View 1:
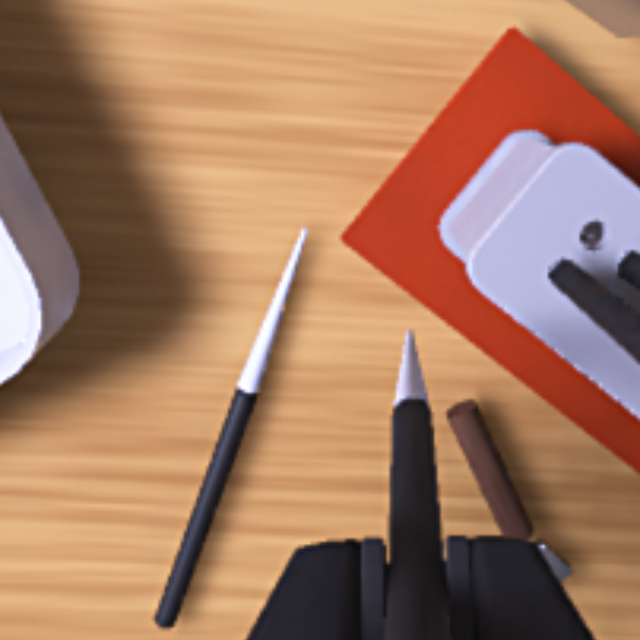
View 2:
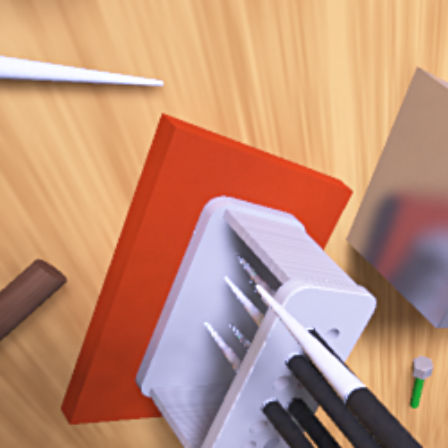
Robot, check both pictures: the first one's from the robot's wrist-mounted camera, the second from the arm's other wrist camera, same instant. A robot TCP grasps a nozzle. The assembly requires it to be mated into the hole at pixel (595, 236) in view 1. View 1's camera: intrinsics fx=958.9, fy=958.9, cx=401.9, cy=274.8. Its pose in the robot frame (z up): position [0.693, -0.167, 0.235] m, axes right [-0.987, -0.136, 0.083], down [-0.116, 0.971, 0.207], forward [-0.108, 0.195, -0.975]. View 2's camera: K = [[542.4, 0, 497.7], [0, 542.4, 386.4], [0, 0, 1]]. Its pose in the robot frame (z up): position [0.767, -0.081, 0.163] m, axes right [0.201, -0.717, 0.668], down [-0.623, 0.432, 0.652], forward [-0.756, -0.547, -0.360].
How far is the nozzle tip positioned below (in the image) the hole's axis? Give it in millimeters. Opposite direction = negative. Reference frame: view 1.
17.2

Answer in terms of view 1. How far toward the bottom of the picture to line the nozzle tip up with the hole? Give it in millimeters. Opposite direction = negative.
-17.2

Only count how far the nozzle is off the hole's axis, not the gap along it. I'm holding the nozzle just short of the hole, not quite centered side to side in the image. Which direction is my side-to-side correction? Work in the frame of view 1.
Rightward.

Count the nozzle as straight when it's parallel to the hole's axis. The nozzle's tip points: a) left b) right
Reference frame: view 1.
b

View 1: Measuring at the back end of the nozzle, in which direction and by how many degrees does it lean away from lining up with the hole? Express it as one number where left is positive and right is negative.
+4.8°

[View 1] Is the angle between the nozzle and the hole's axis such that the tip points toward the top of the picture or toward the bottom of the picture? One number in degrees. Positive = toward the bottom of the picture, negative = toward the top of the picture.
-0.5
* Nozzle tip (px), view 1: [409, 332]
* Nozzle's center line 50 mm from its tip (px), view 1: [412, 431]
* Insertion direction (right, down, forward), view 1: [-0.08, -0.21, 0.97]
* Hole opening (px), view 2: [331, 336]
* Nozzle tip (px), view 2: [257, 286]
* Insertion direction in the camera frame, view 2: [-0.67, -0.65, 0.36]
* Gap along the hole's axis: 4.6 mm
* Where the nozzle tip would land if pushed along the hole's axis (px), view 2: [247, 275]
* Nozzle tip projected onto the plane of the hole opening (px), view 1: [407, 326]

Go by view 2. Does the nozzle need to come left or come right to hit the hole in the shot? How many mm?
Right, 6.0 mm

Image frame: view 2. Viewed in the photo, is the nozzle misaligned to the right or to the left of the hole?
Left
